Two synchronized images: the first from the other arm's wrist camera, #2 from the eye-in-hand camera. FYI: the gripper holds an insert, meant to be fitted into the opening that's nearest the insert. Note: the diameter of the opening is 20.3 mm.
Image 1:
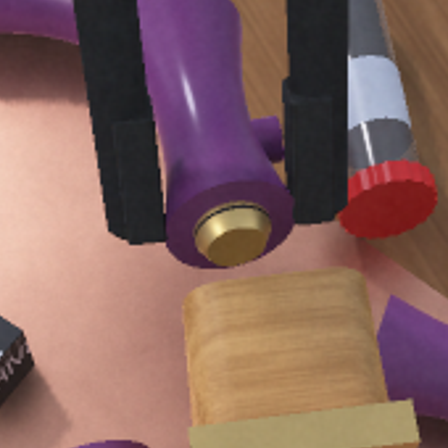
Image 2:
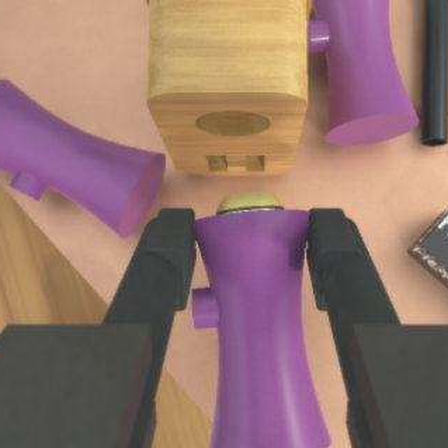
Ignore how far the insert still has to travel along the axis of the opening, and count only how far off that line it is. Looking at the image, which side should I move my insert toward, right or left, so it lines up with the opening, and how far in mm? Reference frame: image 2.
Left, 4 mm
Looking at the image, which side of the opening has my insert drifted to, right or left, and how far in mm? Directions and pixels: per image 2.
Right, 4 mm
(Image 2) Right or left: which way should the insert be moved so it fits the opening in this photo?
left
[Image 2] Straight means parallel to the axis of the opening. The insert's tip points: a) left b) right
a
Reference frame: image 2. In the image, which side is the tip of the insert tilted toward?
Left
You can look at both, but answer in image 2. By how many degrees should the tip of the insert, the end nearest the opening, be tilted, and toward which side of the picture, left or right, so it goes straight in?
5° to the right
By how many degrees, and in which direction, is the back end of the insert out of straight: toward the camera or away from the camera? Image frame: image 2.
4°, away from the camera
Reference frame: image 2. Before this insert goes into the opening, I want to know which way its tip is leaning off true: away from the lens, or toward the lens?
Toward the lens
